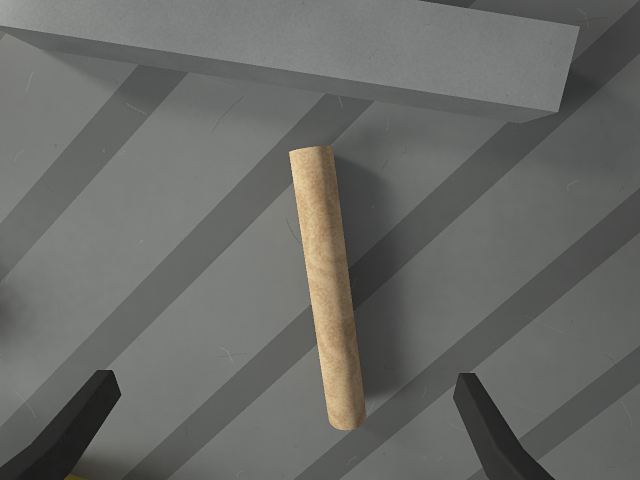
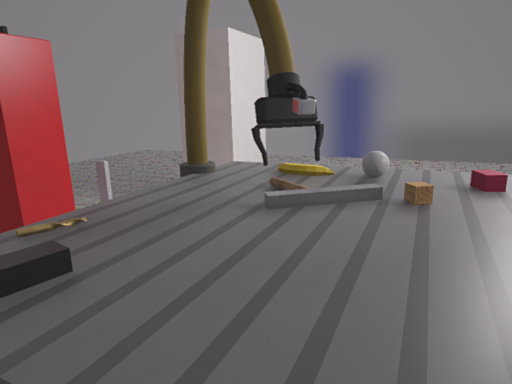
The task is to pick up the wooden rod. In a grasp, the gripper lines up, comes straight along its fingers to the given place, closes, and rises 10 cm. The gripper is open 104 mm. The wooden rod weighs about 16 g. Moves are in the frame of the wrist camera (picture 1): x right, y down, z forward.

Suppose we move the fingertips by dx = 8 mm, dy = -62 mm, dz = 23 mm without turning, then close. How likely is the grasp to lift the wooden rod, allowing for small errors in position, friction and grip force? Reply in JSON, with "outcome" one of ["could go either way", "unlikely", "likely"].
{"outcome": "unlikely"}

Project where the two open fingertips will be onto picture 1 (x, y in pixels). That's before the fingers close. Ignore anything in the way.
(176, 193) and (450, 195)

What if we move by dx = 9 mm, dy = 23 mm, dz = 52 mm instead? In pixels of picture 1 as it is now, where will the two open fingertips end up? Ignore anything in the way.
(206, 383) and (429, 385)

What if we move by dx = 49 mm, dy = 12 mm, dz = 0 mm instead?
(275, 422) and (613, 425)
